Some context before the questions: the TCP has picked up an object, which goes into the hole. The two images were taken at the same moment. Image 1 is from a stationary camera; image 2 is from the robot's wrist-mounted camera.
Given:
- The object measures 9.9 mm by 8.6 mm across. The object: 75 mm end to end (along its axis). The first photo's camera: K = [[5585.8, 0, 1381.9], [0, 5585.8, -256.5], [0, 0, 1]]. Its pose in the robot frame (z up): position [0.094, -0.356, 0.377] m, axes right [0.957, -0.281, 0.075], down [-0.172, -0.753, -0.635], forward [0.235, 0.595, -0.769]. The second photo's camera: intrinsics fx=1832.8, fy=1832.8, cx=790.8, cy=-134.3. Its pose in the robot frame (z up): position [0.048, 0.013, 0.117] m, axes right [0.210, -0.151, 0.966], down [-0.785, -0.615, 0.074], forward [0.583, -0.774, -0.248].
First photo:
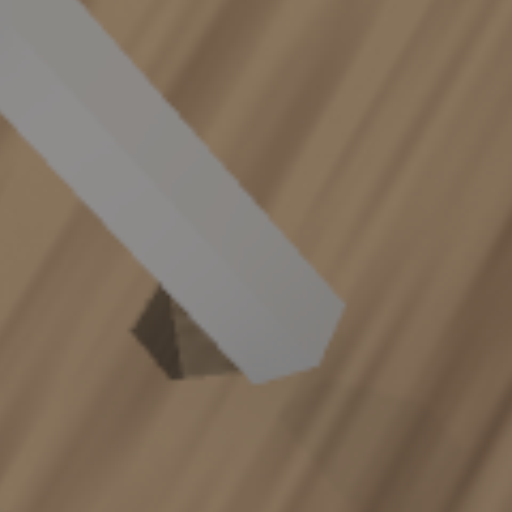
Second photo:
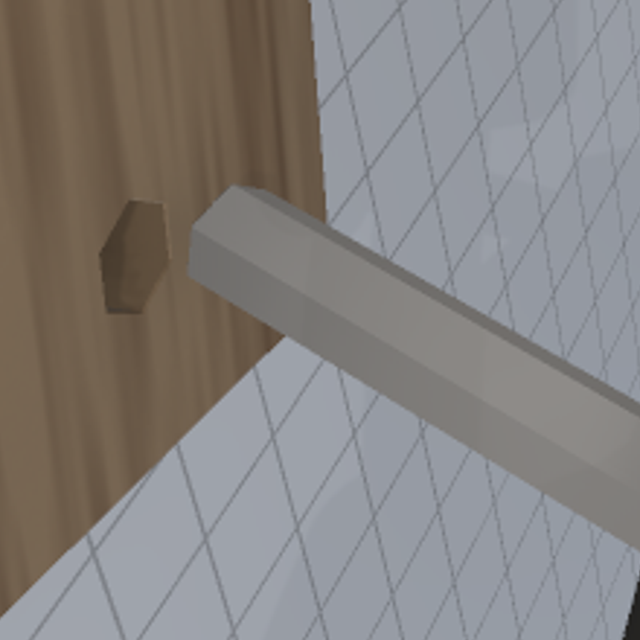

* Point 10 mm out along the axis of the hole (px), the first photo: (193, 244)
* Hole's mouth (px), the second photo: (137, 256)
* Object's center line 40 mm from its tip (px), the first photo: (44, 62)
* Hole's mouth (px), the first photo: (205, 321)
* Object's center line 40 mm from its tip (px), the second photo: (587, 444)
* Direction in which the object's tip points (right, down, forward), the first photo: [0.24, 0.53, 0.81]
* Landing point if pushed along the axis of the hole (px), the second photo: (184, 224)

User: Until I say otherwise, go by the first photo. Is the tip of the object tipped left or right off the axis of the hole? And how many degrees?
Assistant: Right, 19 deg
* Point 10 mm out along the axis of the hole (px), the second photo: (242, 271)
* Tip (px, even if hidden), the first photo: (284, 327)

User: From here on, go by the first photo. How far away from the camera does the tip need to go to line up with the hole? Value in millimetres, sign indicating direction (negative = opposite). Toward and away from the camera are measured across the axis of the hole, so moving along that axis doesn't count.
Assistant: +4.3
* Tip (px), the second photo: (223, 230)

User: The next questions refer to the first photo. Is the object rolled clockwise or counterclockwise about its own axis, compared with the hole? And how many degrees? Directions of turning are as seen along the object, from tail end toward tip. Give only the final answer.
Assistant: 0 deg

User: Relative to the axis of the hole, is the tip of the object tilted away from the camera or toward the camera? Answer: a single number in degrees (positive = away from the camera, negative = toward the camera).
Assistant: +2

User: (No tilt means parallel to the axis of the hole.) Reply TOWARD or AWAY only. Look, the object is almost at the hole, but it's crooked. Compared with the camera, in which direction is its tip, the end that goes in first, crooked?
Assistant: AWAY
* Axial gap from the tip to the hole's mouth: 3.9 mm
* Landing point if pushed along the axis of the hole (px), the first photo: (288, 357)

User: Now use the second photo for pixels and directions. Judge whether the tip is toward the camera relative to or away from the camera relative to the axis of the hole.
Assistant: Away

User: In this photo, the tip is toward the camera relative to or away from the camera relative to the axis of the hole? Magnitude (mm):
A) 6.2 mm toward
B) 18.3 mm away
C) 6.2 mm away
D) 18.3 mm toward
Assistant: C
